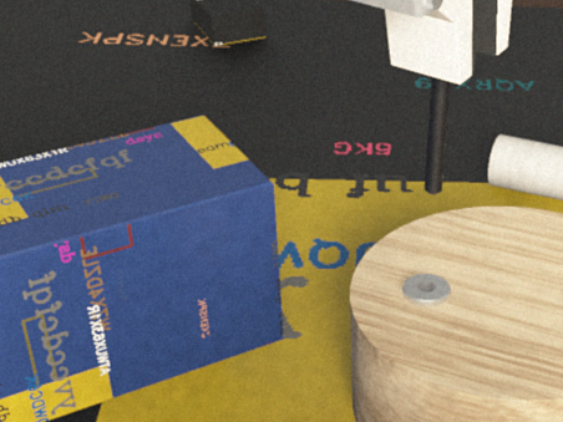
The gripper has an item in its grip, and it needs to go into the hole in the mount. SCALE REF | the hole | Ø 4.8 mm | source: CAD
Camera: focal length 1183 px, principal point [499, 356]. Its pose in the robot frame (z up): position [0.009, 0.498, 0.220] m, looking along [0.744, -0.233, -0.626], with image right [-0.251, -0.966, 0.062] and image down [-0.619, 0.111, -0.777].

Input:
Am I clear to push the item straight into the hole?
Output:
No. Tilt the item's back end 2° to the left, pivoting on its lower end. Shift the item 0.9 mm to the left and 0.5 mm away from the viewer. Then slide it straight in.
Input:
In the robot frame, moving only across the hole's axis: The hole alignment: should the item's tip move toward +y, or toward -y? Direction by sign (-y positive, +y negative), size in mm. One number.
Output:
-0.8
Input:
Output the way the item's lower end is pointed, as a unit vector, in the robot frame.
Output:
[-0.01, 0.04, -1.00]
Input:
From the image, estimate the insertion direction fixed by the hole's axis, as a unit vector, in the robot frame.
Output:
[0.00, 0.00, -1.00]
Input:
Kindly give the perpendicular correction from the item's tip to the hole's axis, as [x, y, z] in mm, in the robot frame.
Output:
[0.7, 0.8, 0.0]
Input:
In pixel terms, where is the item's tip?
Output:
[432, 191]
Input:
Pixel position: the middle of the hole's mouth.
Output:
[426, 286]
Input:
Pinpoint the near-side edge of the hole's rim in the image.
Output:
[426, 292]
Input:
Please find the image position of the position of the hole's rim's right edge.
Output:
[435, 286]
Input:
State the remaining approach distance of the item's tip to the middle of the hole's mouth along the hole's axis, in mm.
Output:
29.2 mm
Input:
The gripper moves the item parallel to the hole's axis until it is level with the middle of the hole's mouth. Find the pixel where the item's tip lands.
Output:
[430, 287]
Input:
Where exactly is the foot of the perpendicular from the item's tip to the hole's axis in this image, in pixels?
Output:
[429, 190]
